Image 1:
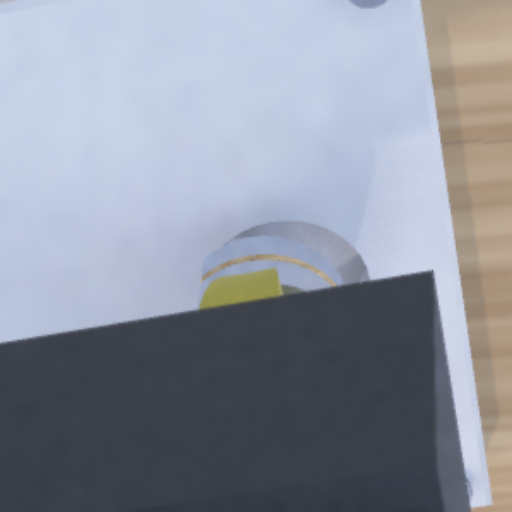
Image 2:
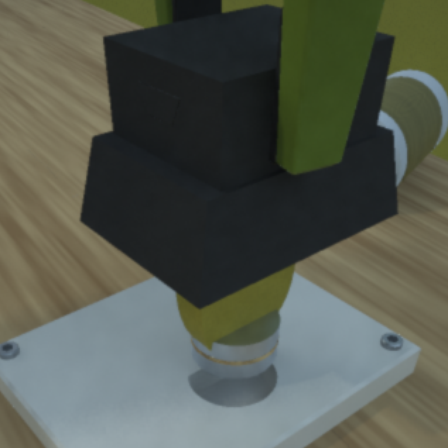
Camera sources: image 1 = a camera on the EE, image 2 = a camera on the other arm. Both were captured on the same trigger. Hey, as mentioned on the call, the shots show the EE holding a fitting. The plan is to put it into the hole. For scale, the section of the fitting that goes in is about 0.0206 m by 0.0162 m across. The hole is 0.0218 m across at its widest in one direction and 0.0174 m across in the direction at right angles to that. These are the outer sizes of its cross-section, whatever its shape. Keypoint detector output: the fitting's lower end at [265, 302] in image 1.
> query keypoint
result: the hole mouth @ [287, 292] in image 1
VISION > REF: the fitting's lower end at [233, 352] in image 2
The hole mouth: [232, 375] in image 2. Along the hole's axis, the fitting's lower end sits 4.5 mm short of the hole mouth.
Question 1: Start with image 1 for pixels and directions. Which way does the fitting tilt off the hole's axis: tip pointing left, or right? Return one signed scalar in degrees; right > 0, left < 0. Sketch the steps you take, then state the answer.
Tip at [265, 302]
30 mm back along its center line: [264, 488]
If it were straight, that would be at [265, 489]
The difference has a component of 0.8 px left
At about 10.33 px/mm, that's 0.8 / 10.33 = 0.1 mm
Its rear end leans asin(0.1 / 30) = 0° that way
Answer: 0
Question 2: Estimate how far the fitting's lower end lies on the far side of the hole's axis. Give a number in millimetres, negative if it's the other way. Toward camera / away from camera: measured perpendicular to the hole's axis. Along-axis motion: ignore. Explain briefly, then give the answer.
Image 1: tip at [265, 302], hole at [287, 292]
Image 2: tip at [233, 352], hole at [232, 375]
Let g be the gap along the axis, d the offset away from image 1's camera, and s the offset to the right in image 1
s ≈ -2.8 mm
In image 1 it looks 1.1 mm out along the axis: 0.58 g + 0.81 d + 0.02 s = 1.1
In image 2 it looks 5.6 mm out along the axis: 0.73 g - 0.36 d - 0.57 s = 5.6
Solving: g = 4.6 mm, d = -1.8 mm
Answer: -1.8
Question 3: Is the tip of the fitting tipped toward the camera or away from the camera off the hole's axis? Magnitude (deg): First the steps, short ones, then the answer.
If it were straight, the fitting would be seen about 36° from end-on
It's seen about 36° from end-on
Its rear end leans 36 - 36 = 0°
Answer: 0°
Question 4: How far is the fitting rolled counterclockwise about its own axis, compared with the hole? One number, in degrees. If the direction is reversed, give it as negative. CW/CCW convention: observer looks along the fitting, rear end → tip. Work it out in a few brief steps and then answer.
Across its tip, its midline runs from [205, 312] to [325, 292]
Matched to the hole, that would run from [205, 312] to [325, 292]
So it's rolled about 0°
Answer: 0
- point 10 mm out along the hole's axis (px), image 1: [288, 341]
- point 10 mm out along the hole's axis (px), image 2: [233, 343]
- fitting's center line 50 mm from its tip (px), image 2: [243, 141]
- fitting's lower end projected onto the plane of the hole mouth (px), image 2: [232, 365]
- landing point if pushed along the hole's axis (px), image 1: [265, 281]
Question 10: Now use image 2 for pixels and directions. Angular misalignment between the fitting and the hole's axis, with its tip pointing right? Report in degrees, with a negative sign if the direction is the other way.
0
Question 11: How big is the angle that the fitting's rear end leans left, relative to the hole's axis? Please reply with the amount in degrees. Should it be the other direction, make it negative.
0
